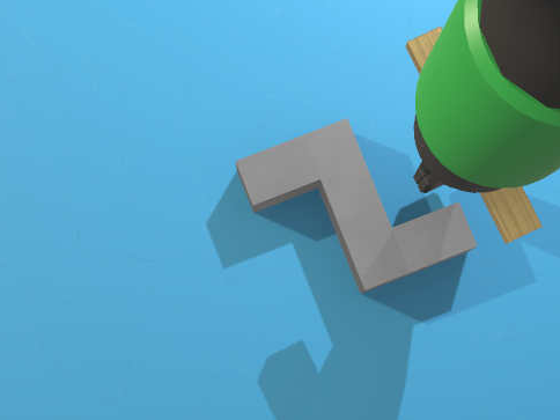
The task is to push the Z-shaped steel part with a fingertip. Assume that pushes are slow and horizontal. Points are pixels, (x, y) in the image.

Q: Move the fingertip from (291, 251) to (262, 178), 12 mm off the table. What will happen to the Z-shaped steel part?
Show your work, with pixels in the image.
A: In the image, it goes mostly up.
The center of mass is at (353, 207).
The push's line passes left of the center of mass.
Pushing up, left of the center of mass, turns it clockwise.
Answer: It slides, and turns clockwise by about 15° (seen from above).
